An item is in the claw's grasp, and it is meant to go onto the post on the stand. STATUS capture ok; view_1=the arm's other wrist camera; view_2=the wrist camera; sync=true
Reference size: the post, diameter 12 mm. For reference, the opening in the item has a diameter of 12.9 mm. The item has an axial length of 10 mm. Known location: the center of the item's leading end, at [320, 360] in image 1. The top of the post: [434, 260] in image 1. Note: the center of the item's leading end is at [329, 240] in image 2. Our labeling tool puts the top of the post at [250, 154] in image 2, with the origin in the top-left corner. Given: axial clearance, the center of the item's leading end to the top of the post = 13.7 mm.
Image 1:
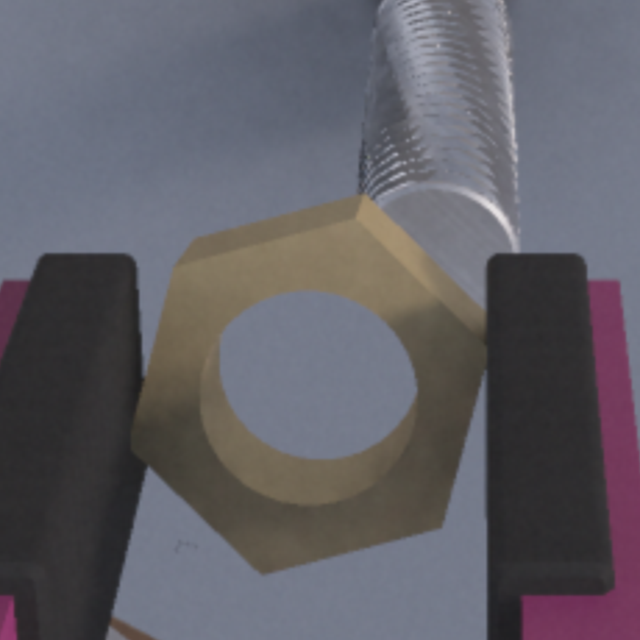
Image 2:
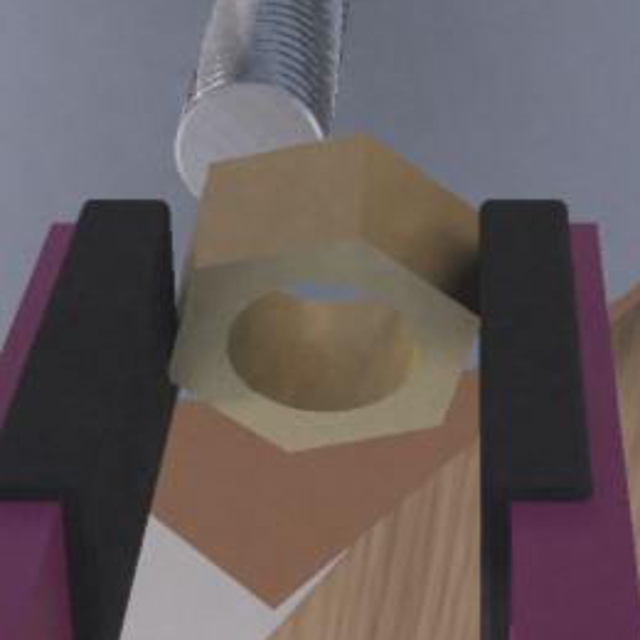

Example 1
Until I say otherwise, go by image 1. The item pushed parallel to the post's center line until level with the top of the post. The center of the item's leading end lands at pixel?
[332, 260]

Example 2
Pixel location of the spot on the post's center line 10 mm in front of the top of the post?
[431, 332]

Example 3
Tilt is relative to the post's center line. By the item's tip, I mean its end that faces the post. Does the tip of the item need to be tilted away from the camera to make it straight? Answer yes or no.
no

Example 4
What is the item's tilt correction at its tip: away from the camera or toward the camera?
The tip needs 17° toward the camera.

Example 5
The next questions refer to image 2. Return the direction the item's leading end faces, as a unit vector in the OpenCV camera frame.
[0.00, -0.64, 0.77]

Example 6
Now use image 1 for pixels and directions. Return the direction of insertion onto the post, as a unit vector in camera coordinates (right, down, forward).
[0.00, -0.39, 0.92]

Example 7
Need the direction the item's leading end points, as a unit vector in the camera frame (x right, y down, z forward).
[0.00, -0.10, 1.00]

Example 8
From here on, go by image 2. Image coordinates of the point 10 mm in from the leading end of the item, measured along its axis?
[322, 347]

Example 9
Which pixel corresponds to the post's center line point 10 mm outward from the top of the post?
[236, 215]

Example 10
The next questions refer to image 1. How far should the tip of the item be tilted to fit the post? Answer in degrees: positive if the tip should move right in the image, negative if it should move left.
-2°

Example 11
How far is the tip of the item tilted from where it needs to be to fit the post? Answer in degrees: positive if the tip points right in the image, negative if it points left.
+2°

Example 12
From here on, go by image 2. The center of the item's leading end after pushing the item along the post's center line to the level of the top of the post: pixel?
[341, 155]

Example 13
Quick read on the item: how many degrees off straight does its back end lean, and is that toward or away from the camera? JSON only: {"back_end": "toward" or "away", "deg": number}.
{"back_end": "away", "deg": 17}

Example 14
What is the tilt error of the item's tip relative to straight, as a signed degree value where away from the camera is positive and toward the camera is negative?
-17°

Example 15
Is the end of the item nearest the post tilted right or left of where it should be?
left

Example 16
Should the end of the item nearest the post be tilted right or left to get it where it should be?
right

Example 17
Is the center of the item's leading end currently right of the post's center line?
Yes

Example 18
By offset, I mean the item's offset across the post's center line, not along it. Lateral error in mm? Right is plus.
6.9 mm
